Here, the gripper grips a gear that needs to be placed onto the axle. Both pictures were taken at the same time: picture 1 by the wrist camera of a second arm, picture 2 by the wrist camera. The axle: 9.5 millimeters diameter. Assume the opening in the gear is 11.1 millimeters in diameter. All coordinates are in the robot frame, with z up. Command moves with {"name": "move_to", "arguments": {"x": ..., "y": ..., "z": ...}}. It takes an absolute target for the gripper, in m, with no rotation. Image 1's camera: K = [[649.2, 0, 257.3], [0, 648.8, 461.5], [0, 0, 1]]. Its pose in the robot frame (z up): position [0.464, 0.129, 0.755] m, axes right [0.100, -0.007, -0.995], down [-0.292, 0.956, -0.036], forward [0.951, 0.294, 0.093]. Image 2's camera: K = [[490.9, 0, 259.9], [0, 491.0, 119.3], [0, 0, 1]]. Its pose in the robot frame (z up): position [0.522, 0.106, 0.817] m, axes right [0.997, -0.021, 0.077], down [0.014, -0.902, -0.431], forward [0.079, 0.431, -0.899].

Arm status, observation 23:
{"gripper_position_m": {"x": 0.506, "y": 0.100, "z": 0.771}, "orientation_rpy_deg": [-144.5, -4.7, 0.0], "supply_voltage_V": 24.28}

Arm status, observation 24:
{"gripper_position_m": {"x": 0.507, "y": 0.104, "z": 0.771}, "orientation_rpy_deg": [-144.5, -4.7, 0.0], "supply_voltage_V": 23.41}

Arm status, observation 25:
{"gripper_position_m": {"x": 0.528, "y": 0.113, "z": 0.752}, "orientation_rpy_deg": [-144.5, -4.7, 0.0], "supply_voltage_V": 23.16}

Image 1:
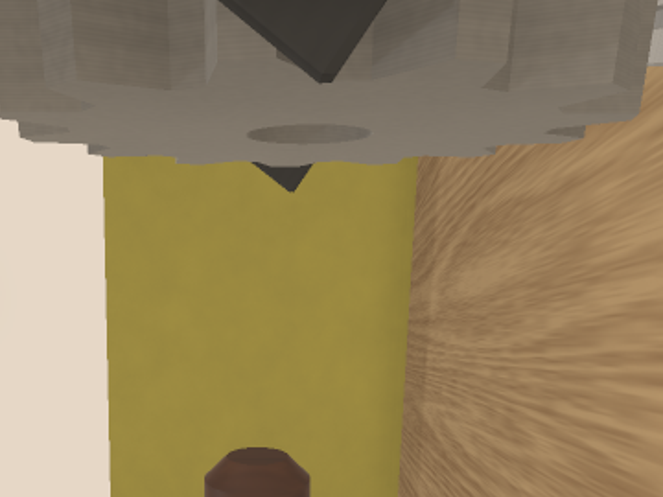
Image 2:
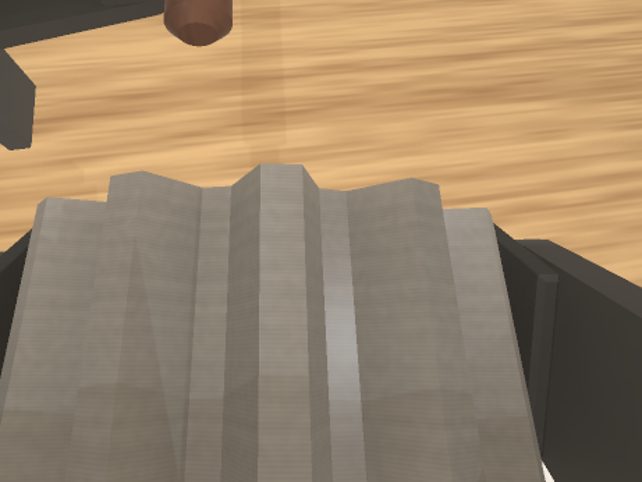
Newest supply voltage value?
23.16 V
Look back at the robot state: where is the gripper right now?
{"x": 0.528, "y": 0.113, "z": 0.752}
